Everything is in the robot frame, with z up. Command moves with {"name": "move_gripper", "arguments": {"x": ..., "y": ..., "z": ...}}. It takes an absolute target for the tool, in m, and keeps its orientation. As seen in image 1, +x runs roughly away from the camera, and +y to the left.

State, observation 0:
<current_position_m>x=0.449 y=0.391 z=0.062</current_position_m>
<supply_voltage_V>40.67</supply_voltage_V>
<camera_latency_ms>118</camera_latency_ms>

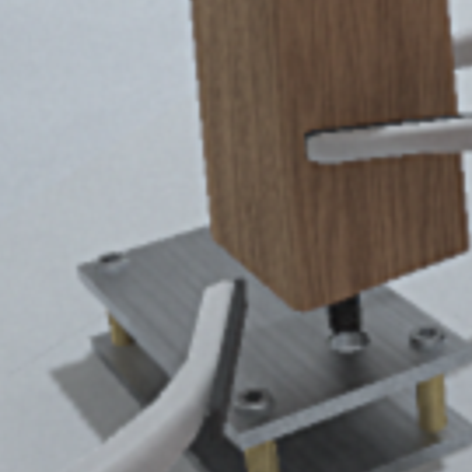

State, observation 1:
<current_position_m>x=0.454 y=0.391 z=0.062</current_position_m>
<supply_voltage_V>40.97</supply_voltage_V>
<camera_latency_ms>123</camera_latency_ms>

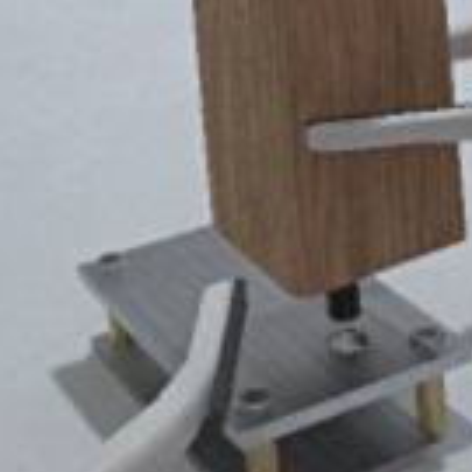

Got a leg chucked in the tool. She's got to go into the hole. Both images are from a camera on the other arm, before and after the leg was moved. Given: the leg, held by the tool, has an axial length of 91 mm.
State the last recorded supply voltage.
40.97 V
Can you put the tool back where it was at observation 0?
{"name": "move_gripper", "arguments": {"x": 0.449, "y": 0.391, "z": 0.062}}
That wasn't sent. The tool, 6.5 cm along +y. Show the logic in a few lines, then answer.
Now at x=0.454 y=0.391 z=0.062
Move by x=0.000 y=0.065 z=0.000
x: 0.454 + 0.000 = 0.454
y: 0.391 + 0.065 = 0.456
z: 0.062 + 0.000 = 0.062
=> {"name": "move_gripper", "arguments": {"x": 0.454, "y": 0.456, "z": 0.062}}
